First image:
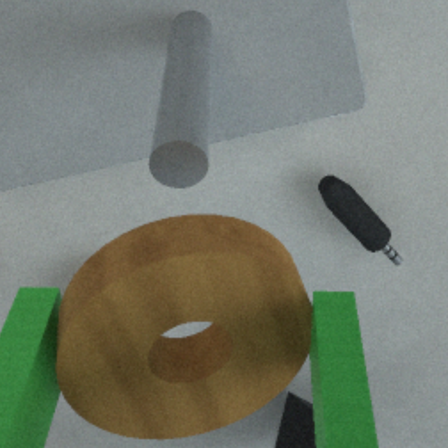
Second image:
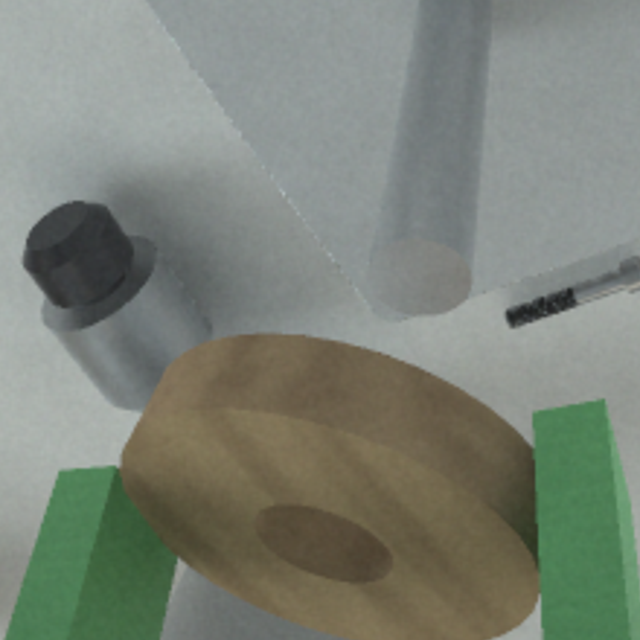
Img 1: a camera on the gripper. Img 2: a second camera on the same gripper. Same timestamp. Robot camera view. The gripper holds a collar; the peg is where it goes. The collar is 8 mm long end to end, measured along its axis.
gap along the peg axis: 28.9 mm
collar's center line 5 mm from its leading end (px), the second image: (333, 517)
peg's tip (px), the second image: (419, 278)
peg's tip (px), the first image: (178, 165)
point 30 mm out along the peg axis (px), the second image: (388, 507)
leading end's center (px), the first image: (183, 308)
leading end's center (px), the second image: (351, 470)
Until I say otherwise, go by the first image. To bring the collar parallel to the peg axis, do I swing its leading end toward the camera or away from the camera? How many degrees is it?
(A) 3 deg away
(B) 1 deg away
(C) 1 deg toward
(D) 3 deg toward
D
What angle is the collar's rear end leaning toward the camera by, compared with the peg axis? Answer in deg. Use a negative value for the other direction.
3
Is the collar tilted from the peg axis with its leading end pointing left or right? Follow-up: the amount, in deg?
left, 11 deg
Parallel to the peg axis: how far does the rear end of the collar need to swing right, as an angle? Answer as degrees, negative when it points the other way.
-11
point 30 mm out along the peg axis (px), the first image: (166, 295)
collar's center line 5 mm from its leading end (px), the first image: (188, 336)
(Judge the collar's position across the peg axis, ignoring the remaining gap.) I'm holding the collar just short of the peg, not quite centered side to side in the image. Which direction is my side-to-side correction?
Leftward.
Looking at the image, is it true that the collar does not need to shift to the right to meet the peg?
Yes
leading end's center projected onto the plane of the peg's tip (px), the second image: (388, 252)
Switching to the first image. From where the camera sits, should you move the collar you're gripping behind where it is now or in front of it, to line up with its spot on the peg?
In front
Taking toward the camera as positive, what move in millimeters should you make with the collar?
3.9 mm
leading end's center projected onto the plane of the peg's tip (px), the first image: (191, 182)
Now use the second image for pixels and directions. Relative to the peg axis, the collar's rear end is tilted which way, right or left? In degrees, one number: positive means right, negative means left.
-9
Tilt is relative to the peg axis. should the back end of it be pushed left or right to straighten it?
right
